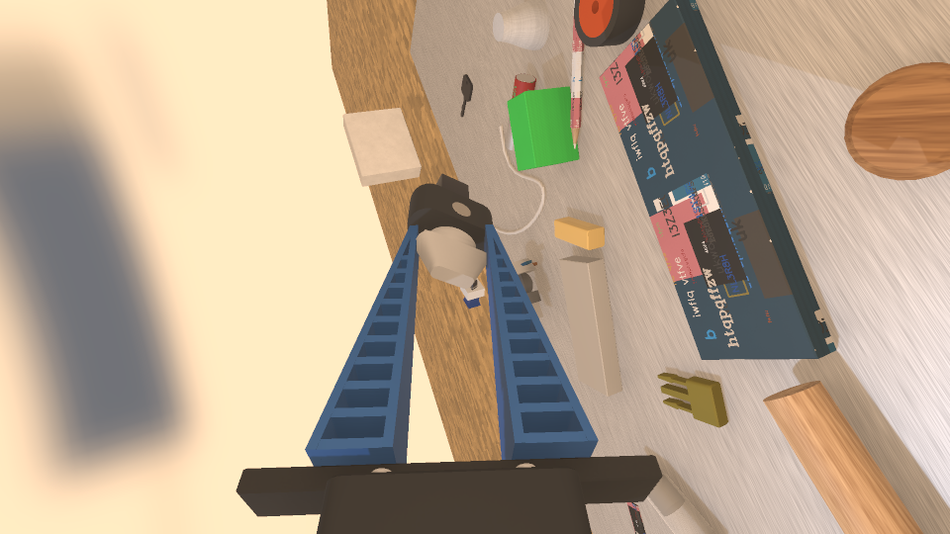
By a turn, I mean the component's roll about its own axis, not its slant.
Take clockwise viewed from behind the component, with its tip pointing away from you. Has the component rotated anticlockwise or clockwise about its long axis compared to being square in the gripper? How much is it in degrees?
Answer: clockwise, 27°

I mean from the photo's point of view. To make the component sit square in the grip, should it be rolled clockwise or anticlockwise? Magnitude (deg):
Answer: anticlockwise, 27°
